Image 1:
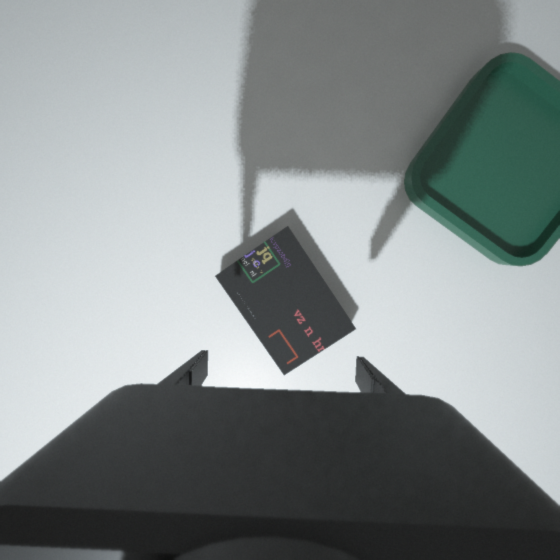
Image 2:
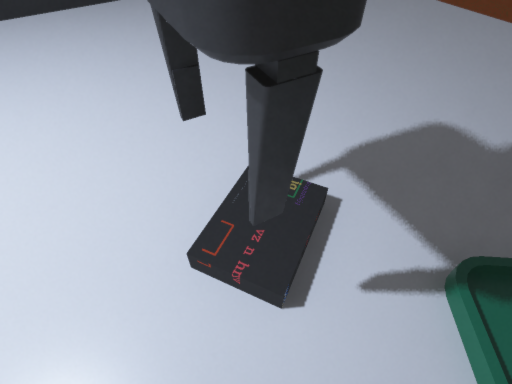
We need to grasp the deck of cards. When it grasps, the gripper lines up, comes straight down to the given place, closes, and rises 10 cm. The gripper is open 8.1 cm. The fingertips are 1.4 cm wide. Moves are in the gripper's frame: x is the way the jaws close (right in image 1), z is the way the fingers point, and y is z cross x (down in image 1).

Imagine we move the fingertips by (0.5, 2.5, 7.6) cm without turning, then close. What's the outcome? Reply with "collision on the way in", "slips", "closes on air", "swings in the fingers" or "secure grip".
slips

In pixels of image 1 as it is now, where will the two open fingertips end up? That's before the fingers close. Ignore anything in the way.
(237, 359) and (338, 363)
